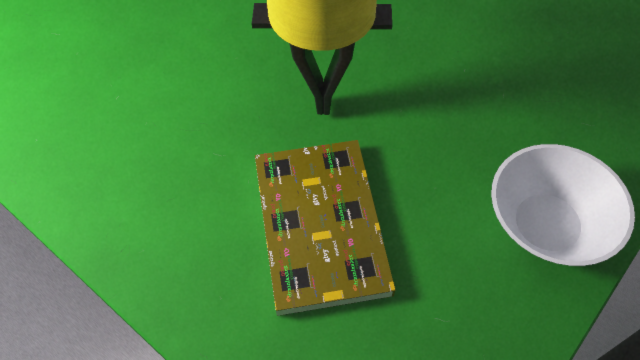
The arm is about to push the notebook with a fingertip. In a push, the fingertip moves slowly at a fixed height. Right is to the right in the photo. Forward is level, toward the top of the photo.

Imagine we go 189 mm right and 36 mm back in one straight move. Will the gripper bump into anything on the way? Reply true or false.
false
